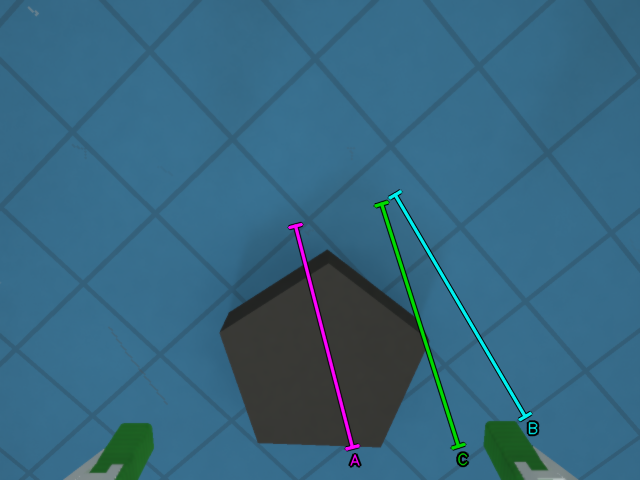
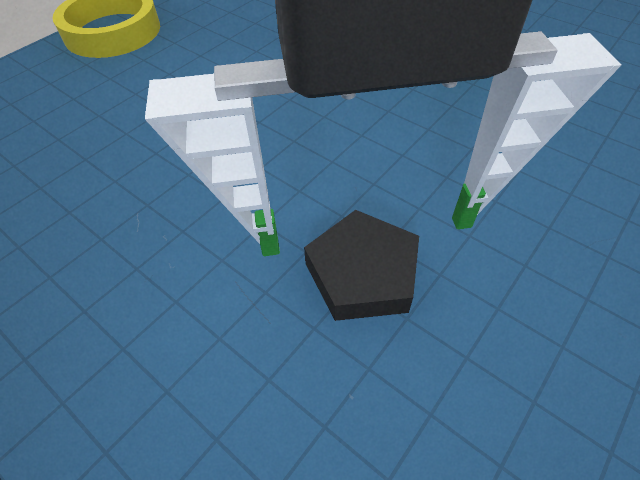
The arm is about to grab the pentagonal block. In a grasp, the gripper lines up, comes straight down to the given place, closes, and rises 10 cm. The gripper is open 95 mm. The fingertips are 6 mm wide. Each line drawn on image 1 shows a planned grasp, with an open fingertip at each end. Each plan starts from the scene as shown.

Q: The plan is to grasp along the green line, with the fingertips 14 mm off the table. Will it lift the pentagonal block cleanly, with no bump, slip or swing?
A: No.

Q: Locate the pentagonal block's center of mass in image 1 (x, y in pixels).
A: (323, 355)

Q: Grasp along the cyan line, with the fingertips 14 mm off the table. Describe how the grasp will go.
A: The fingers miss it, and close on air.
